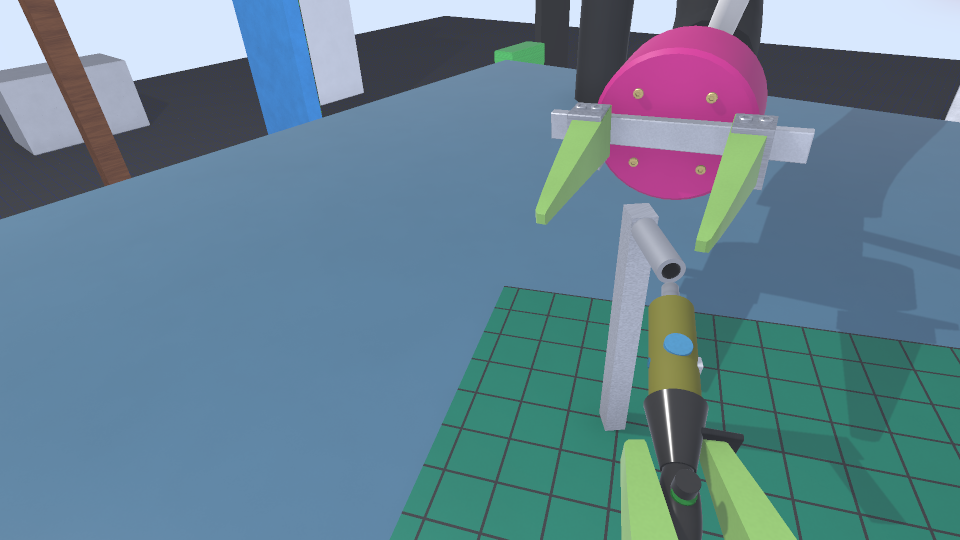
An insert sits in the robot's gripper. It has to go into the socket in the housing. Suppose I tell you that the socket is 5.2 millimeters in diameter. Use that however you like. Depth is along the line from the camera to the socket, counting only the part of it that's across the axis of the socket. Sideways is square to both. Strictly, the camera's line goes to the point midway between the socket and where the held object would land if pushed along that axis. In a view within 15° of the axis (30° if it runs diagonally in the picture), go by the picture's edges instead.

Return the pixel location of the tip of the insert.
[670, 287]
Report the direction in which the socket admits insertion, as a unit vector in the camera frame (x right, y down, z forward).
[-0.06, -0.55, 0.84]
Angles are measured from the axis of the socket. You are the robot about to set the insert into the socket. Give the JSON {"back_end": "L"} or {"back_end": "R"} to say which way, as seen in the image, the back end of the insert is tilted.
{"back_end": "L"}
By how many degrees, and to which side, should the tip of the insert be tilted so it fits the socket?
19° to the left
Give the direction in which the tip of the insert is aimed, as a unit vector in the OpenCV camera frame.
[0.22, -0.68, 0.70]
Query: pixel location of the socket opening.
[671, 271]
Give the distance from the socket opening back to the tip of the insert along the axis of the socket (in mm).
7.5
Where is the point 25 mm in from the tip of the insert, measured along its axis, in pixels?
[673, 358]
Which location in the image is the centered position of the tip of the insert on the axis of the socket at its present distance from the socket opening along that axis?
[680, 285]
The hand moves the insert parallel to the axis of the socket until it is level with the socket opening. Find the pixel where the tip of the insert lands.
[661, 272]
